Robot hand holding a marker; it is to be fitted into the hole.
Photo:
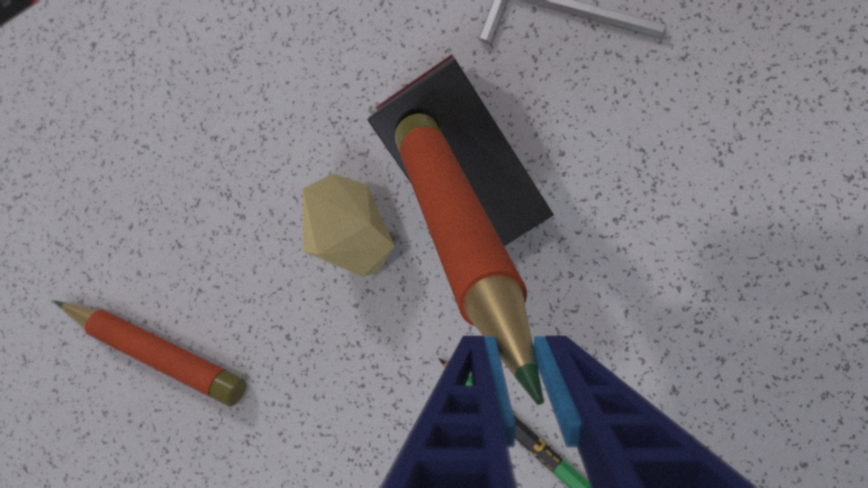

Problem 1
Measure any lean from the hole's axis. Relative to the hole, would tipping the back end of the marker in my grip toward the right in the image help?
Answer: No
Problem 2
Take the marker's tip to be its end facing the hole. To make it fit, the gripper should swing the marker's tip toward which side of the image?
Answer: Right
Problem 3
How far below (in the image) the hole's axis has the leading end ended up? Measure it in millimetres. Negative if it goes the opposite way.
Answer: -1.7
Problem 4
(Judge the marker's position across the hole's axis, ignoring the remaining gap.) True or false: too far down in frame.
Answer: False
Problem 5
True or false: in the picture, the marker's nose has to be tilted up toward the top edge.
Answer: False
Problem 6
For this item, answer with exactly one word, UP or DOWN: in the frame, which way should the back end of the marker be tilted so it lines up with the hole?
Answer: UP
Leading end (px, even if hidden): (416, 134)
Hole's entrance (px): (418, 131)
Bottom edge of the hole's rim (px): (419, 152)
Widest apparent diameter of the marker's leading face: 40 px
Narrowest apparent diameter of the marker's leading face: 36 px
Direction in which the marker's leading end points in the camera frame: [-0.20, -0.53, 0.83]
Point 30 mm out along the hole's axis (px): (416, 141)
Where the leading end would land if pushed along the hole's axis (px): (418, 126)
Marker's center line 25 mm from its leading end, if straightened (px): (414, 144)
